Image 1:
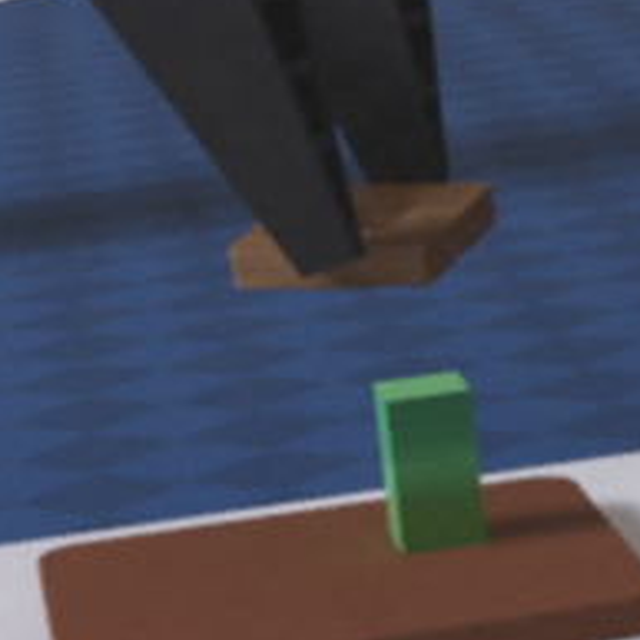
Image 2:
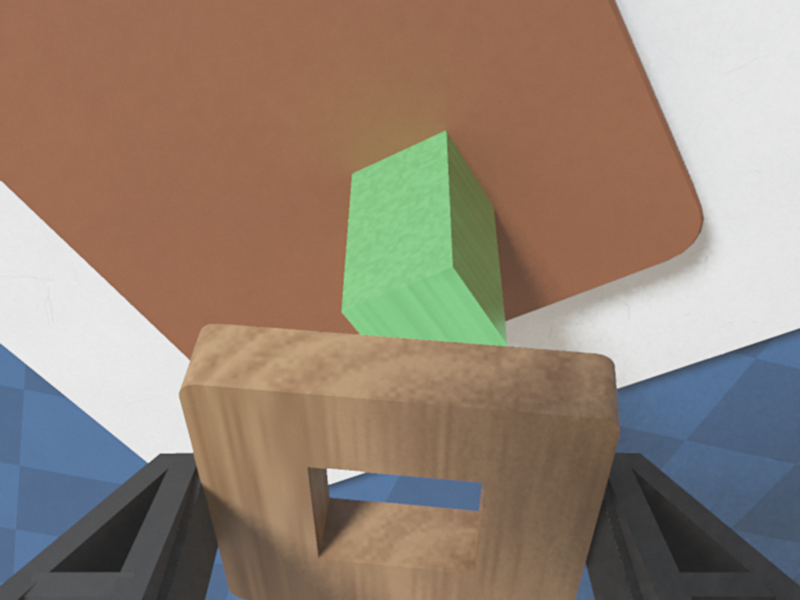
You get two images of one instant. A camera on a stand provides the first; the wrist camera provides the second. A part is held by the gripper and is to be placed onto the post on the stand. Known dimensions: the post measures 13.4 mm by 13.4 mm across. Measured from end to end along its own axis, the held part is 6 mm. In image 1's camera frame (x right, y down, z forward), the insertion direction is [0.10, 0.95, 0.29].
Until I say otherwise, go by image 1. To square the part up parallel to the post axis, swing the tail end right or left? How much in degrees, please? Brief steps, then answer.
Leading end at (368, 255)
10 mm back along its center line: (359, 193)
If it were straight, that would be at (360, 191)
The difference has a component of 1.3 px left
At about 6.5 px/mm, that's 1.3 / 6.5 = 0.2 mm
Its tail end leans asin(0.2 / 10) = 1° that way, so its leading end points right
So: 1° right
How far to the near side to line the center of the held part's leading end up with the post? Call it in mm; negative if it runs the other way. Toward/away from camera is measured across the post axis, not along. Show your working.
Image 1: leading end at (368, 255), post at (421, 386)
Image 2: leading end at (404, 460), post at (426, 329)
Let g be the gap along the axis, d the offset away from image 1's camera, and s the offset to the right in image 1
s ≈ -5.9 mm
In image 1 it looks 21.1 mm out along the axis: 0.97 g + 0.23 d = 21.1
In image 2 it looks -2.1 mm across the axis (right is positive): 0.94 d + 0.35 s = -2.1
Solving: g = 21.8 mm, d = 0.0 mm
So: 0.0
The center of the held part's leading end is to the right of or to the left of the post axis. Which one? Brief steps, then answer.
Leading end at (368, 255), post at (421, 386)
Gap along the axis ≈ 21.6 mm
Pushed straight on, it lands at (383, 390)
Its miss has a component of 37.7 px left
Scale that way ≈ 6.38 px/mm
Offset = 37.7 / 6.38 = 5.9 mm
So: Left
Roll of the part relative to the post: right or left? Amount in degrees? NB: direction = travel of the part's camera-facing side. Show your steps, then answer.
Across its leading end, its midline runs from (272, 256) to (465, 253)
Matched to the post, that would run from (265, 272) to (469, 238)
So it's rolled about 29° left
So: 29° left
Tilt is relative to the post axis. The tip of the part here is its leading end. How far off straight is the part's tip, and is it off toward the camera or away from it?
6°, away from the camera
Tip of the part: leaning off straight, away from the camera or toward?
Away
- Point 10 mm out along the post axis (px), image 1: (414, 324)
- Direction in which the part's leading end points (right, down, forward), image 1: [0.11, 0.92, 0.39]
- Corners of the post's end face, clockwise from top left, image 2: (341, 311), (452, 266), (507, 345), (402, 384)
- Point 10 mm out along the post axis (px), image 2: (427, 399)
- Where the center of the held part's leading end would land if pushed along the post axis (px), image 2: (405, 292)
